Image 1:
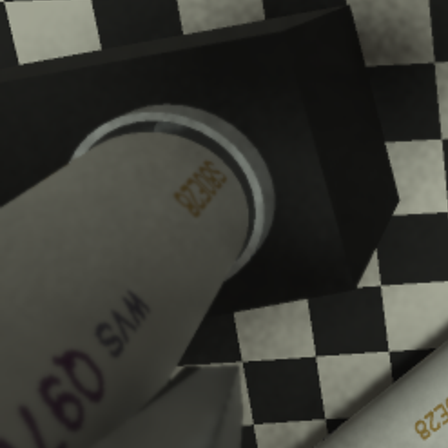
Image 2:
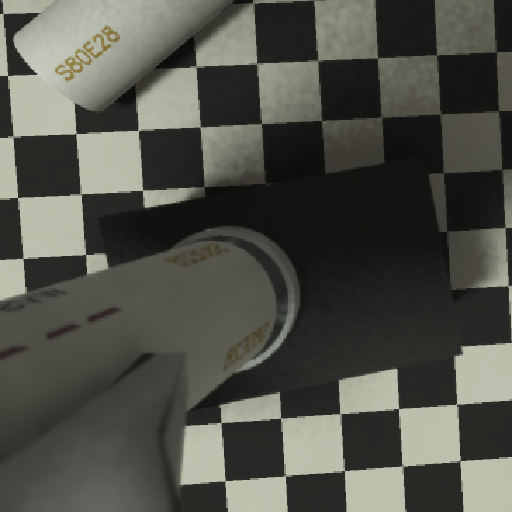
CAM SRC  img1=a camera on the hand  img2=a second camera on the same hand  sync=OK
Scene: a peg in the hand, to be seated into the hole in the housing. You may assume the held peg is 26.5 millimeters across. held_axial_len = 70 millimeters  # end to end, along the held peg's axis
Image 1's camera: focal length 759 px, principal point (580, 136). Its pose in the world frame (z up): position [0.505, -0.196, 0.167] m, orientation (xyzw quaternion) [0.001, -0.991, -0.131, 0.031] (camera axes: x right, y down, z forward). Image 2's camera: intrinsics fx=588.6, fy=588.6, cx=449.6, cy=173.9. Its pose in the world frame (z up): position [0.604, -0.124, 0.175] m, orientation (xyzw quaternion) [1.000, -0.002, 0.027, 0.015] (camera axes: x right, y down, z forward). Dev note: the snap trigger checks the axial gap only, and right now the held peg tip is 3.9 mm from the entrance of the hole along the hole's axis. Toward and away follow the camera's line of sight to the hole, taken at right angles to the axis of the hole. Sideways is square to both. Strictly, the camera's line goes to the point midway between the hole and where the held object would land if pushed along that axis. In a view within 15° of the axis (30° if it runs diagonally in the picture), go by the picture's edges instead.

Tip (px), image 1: (155, 216)
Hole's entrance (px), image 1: (164, 205)
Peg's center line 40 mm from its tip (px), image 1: (29, 351)
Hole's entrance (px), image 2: (221, 302)
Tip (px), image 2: (213, 305)
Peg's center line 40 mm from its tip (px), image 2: (66, 383)
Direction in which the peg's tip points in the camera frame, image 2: [0.09, -0.04, 1.00]
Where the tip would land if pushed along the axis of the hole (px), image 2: (219, 300)
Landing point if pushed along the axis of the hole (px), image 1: (167, 207)
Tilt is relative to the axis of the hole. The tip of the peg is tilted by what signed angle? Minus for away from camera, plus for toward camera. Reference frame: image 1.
-7°
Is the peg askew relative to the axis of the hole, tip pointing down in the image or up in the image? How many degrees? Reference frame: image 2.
0°
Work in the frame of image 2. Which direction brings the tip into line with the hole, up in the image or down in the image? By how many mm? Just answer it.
Down, 0.2 mm
